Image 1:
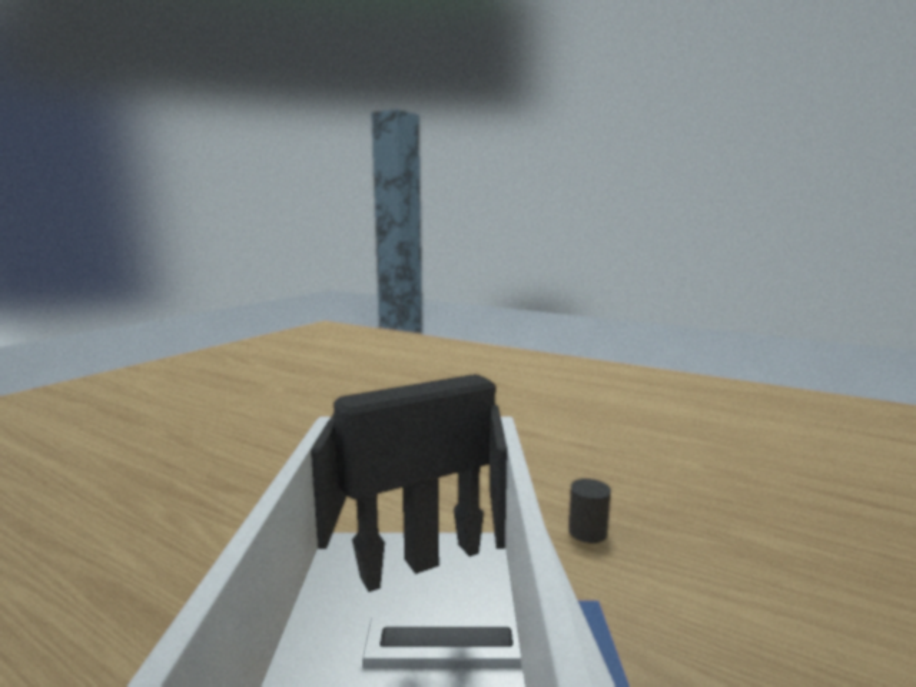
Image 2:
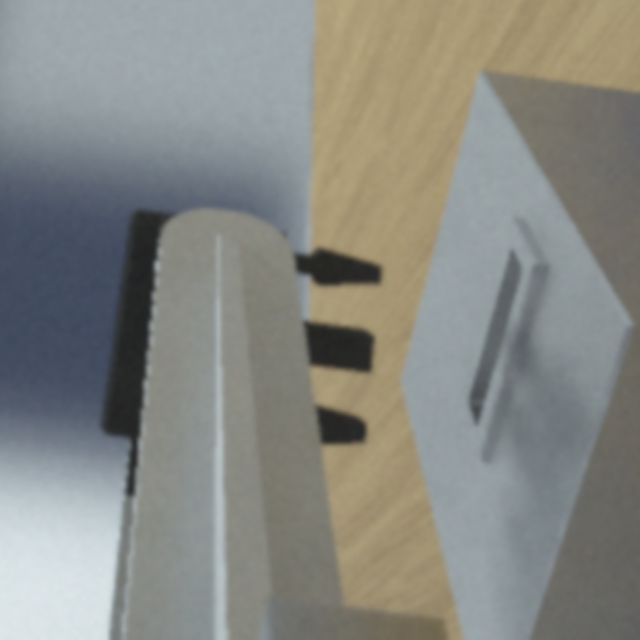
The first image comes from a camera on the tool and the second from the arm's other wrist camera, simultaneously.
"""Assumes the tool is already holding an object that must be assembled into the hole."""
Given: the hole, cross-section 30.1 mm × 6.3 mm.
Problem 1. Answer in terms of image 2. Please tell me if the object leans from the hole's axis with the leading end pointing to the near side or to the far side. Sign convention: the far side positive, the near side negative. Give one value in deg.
0

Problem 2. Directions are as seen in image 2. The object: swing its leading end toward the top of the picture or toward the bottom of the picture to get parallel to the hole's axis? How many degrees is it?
0 degrees

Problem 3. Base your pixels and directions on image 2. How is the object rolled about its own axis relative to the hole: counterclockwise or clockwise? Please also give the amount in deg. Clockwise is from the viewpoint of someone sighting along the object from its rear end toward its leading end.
29 degrees counterclockwise

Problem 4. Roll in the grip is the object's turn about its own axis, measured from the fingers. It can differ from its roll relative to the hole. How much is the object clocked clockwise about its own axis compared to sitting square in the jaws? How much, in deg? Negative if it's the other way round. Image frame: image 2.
-29

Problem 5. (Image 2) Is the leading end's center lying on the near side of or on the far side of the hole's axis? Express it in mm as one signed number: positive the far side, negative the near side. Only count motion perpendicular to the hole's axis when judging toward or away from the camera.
3.4

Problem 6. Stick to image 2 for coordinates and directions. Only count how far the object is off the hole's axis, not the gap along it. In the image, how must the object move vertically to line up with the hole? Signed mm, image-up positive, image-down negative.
+4.2 mm
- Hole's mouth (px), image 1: (446, 636)
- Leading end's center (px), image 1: (421, 564)
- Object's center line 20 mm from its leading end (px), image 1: (420, 481)
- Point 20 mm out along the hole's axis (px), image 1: (446, 559)
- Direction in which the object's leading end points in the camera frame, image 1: [0.00, 0.97, 0.24]
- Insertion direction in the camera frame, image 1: [0.00, 0.97, 0.24]
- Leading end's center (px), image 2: (370, 351)
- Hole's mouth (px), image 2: (494, 338)
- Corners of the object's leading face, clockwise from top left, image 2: (374, 262), (383, 266), (365, 445), (357, 435)
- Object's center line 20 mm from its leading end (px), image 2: (245, 334)
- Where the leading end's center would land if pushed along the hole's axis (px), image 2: (485, 366)
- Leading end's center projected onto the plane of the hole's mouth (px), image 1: (423, 636)
